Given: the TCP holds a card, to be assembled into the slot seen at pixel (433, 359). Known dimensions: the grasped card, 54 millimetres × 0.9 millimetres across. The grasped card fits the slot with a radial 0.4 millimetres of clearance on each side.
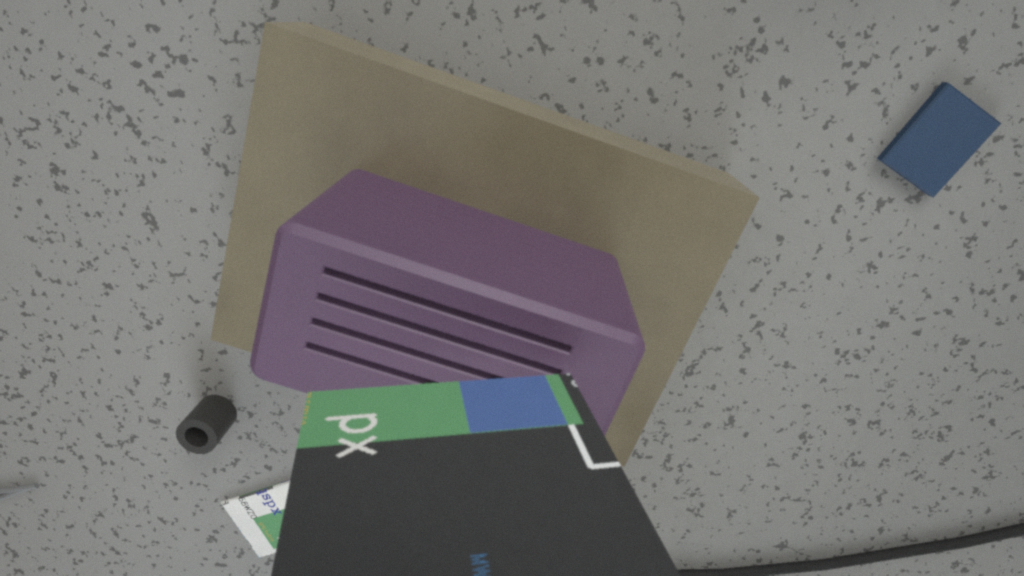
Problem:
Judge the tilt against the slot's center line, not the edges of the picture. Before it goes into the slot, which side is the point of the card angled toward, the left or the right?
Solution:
It's angled toward the left.
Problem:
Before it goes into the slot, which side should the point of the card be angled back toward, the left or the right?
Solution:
It should be angled back toward the right.
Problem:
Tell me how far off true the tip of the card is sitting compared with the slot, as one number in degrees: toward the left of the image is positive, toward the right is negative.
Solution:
12.3°
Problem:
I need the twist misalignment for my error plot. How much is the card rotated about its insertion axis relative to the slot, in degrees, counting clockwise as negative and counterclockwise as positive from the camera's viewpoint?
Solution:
17.1°
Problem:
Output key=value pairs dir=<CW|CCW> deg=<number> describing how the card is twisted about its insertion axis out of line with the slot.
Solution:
dir=CCW deg=17.1
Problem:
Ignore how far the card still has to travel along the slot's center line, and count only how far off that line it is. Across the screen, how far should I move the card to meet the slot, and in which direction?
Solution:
4 mm to the left
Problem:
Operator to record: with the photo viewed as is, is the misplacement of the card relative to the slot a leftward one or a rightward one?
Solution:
Rightward
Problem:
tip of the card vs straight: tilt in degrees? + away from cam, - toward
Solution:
+3.9°
